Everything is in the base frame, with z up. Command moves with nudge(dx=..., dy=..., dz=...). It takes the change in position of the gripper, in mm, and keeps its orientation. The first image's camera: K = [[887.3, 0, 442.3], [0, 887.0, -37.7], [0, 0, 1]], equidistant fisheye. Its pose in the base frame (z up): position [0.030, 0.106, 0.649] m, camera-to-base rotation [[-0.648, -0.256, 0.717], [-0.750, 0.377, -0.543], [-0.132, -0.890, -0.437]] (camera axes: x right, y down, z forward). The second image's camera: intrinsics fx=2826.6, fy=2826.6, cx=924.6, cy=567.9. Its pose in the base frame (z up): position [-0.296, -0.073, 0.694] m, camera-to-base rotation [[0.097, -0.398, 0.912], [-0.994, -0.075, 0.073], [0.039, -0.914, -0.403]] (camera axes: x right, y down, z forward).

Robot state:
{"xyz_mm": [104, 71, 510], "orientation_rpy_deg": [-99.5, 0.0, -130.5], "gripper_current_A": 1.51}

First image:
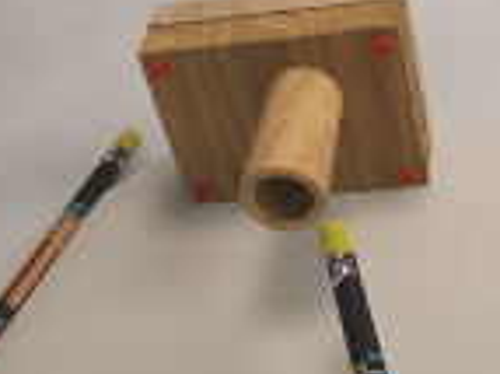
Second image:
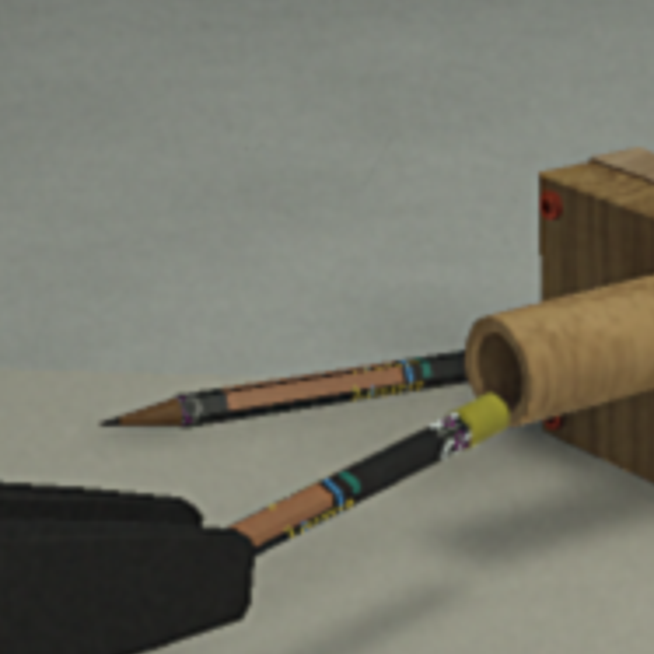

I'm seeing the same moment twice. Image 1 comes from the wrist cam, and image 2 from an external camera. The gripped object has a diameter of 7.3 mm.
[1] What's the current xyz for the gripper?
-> [104, 71, 510]
